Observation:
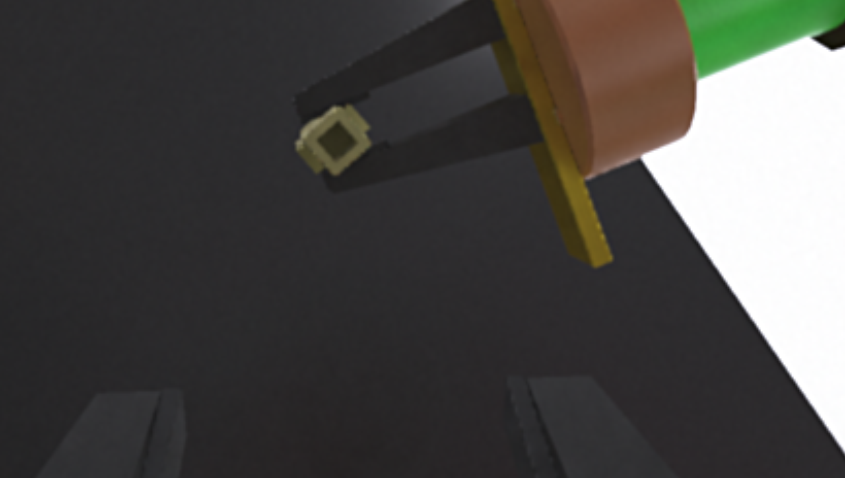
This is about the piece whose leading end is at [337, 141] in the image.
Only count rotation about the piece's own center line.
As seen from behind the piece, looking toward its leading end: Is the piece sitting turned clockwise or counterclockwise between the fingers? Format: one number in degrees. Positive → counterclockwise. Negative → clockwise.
-19
